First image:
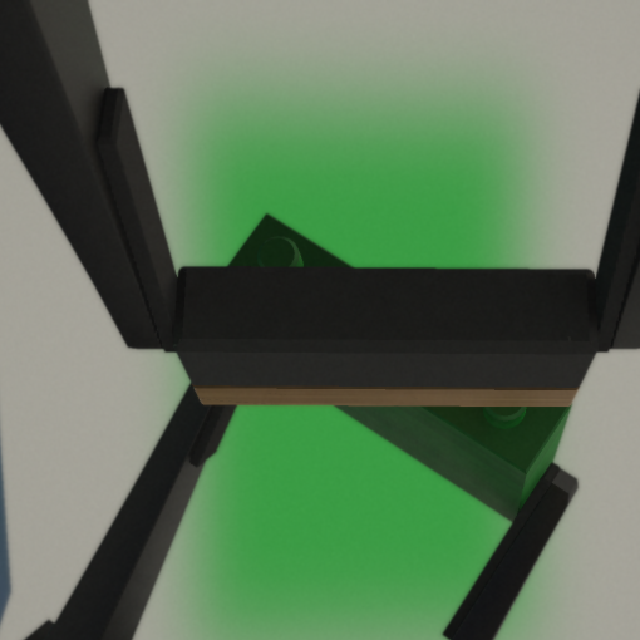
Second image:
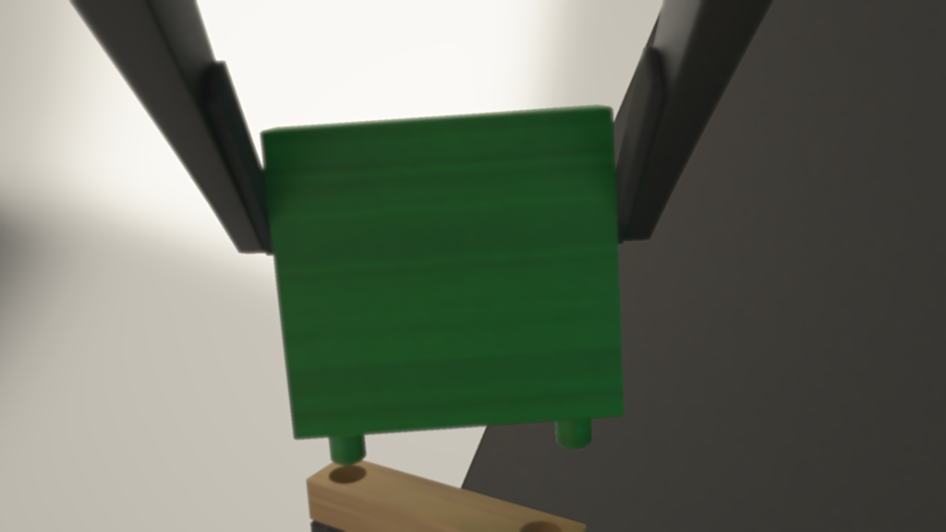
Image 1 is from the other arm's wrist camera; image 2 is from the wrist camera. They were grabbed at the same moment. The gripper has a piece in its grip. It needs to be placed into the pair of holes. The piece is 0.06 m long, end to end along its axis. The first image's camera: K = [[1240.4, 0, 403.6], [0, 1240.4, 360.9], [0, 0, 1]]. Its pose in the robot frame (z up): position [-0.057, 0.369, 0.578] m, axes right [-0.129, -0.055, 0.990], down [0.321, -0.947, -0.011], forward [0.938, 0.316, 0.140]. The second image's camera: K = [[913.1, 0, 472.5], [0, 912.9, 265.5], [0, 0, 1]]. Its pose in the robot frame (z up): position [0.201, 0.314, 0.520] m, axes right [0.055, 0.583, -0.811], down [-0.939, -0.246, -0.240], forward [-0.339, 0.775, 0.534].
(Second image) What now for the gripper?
Tilt the piece's back end 5 deg towards the camera, pivoting on its leading end. Roll it 34 deg clockwise, as seen from its back end. Shift the piece 4.7 mm left and 7.1 mm towards the camera. Then guide it straight in.
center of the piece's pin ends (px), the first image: (388, 324)
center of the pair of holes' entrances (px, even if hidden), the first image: (386, 367)
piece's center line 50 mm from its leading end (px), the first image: (406, 404)
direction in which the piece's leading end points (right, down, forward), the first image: [-0.05, -0.27, -0.96]
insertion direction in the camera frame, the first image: [0.01, -0.32, -0.95]
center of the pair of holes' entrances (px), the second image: (437, 501)
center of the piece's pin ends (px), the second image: (461, 451)
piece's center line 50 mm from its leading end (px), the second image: (441, 174)
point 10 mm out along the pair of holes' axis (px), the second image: (434, 449)
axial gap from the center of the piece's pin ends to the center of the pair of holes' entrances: 5.7 mm
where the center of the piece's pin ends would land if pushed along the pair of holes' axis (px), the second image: (463, 479)
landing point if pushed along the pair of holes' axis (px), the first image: (388, 311)

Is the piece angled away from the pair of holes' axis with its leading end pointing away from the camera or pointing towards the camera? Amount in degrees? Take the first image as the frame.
towards, 3 deg

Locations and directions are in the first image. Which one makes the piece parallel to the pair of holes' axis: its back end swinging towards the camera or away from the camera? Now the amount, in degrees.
towards, 3 deg
